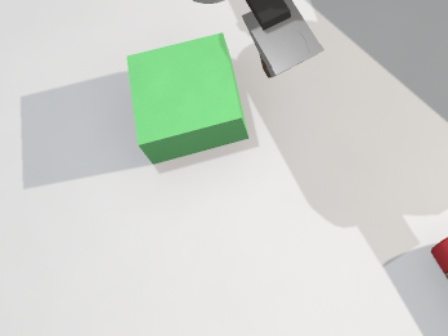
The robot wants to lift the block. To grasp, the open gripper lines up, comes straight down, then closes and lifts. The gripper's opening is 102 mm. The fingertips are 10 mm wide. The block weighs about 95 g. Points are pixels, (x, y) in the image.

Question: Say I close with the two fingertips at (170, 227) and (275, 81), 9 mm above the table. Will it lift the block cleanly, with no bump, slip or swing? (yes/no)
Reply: no
